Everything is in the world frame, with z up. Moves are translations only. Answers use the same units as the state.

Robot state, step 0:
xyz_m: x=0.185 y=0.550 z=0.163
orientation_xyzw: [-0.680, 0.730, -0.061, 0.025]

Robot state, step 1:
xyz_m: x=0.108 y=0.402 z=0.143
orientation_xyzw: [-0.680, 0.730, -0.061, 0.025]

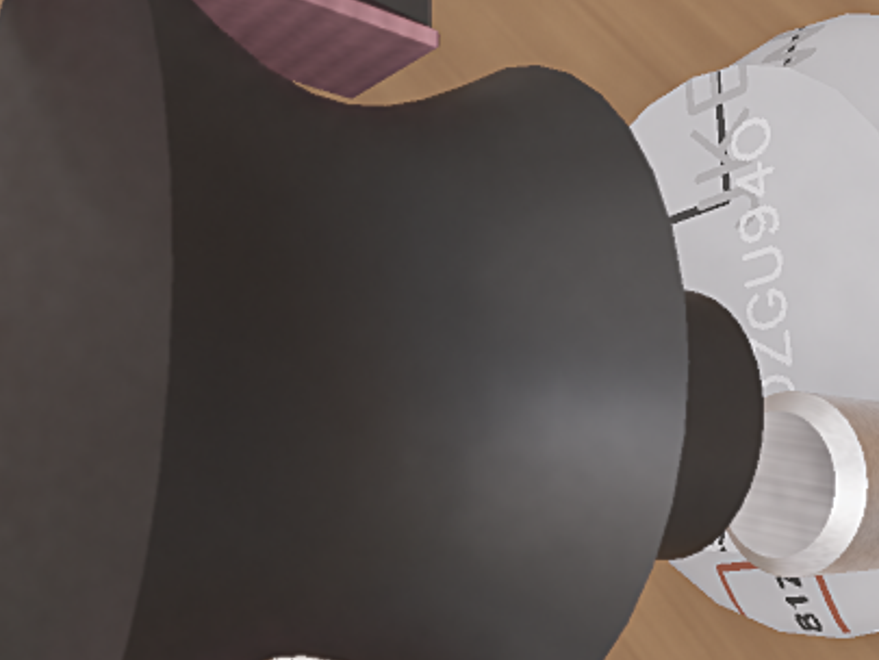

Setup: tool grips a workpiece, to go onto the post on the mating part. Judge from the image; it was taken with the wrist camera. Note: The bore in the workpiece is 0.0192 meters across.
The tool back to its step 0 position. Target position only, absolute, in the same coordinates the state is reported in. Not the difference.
x=0.185 y=0.550 z=0.163
